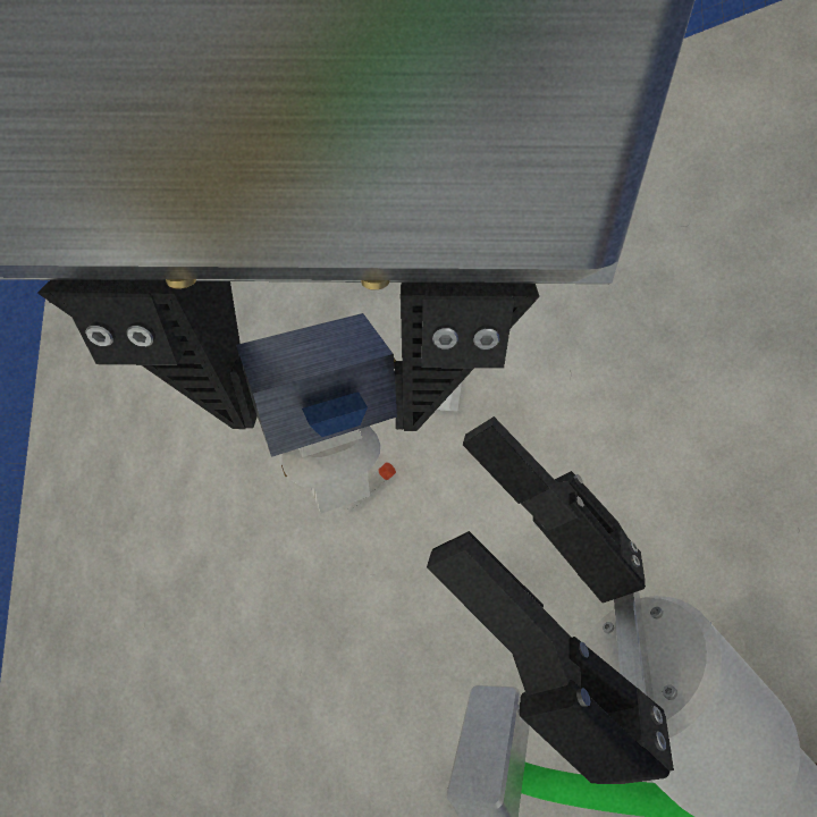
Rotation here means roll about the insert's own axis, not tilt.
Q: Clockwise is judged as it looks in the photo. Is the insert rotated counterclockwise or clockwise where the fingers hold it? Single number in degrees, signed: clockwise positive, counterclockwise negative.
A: -25.2
